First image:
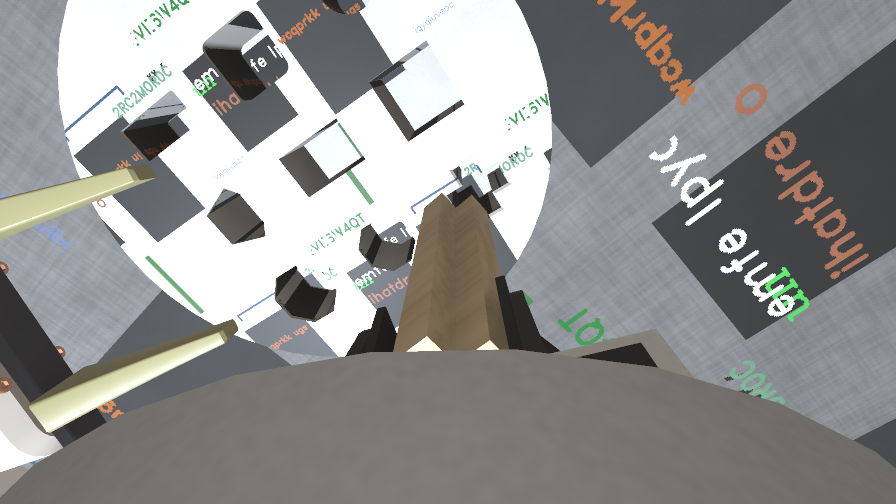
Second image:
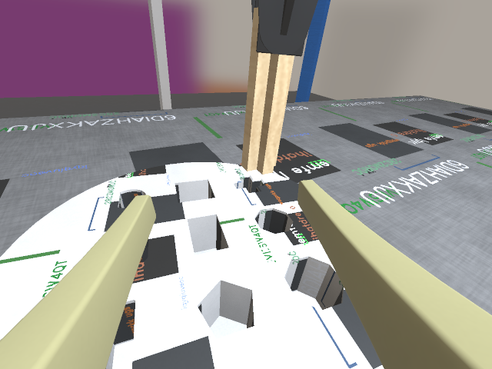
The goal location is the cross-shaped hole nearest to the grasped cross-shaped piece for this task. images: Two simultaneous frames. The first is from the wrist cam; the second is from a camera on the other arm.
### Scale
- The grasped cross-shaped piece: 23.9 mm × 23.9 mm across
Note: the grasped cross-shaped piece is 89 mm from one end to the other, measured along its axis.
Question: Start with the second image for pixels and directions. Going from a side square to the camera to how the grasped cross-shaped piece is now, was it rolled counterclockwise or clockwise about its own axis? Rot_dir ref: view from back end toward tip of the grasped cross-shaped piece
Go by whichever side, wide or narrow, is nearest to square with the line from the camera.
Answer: counterclockwise
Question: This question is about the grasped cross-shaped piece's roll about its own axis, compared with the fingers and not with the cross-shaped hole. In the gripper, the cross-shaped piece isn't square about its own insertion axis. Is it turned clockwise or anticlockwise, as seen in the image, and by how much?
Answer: anticlockwise, 25°
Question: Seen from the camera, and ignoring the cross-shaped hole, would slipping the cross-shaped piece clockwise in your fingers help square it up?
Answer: Yes
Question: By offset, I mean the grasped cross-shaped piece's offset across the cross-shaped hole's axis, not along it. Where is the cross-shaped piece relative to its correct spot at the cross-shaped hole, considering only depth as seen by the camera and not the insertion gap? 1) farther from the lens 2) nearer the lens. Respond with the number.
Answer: 2
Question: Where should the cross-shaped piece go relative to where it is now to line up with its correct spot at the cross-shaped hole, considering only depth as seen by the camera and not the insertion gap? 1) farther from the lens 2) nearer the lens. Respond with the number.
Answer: 1
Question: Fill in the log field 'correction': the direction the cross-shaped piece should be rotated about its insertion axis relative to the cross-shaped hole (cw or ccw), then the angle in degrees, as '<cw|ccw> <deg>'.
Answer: cw 9
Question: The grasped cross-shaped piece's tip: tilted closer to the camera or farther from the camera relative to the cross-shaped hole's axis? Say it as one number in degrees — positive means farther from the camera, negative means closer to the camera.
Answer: 0
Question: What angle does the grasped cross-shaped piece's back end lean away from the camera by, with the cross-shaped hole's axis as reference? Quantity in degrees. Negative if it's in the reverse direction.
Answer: 0
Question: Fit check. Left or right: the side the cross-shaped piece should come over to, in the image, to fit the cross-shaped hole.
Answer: Left
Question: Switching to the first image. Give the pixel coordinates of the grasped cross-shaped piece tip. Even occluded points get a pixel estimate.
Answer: (454, 223)
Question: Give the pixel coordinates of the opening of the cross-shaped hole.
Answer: (477, 189)
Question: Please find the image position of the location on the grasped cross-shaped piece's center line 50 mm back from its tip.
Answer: (454, 287)
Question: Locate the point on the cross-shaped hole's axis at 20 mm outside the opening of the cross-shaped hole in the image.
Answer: (480, 203)
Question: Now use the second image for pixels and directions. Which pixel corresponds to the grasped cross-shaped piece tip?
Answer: (258, 165)
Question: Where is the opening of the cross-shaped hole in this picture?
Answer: (249, 183)
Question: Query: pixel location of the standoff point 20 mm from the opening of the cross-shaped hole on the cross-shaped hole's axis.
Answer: (251, 161)
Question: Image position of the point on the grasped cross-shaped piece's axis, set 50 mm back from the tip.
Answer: (267, 92)
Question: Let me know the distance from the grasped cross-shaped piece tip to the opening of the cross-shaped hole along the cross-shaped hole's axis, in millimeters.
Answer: 22.0 mm
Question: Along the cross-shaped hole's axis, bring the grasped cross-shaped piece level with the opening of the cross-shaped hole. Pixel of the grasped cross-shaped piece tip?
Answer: (255, 191)
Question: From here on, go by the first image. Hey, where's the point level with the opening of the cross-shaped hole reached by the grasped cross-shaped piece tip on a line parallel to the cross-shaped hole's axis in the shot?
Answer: (454, 205)
